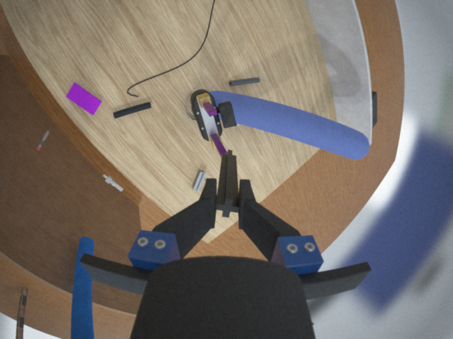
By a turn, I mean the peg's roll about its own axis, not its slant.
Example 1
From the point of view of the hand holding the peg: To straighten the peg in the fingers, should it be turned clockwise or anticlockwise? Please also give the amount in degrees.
anticlockwise, 8°

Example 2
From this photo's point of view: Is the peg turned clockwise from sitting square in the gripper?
yes

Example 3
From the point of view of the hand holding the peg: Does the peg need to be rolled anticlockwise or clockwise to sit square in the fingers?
anticlockwise
